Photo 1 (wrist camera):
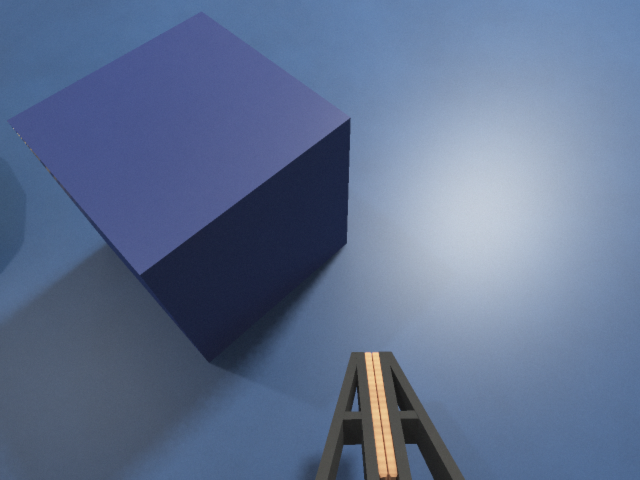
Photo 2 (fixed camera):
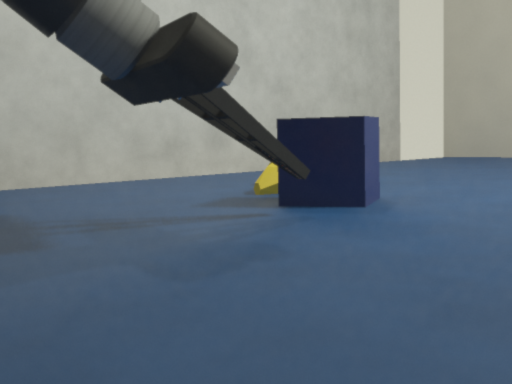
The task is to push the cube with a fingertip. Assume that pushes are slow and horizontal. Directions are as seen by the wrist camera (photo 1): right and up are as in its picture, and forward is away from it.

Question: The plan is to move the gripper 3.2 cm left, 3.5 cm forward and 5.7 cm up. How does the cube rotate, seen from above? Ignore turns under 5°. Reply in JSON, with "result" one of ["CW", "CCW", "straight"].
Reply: {"result": "CCW"}

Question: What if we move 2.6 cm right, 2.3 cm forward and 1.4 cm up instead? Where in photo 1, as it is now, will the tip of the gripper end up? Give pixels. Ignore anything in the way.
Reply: (444, 299)

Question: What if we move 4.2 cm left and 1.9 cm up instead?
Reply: (217, 292)

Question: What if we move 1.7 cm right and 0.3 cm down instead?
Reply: (432, 372)

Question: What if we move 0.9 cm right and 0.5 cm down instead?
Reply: (402, 379)
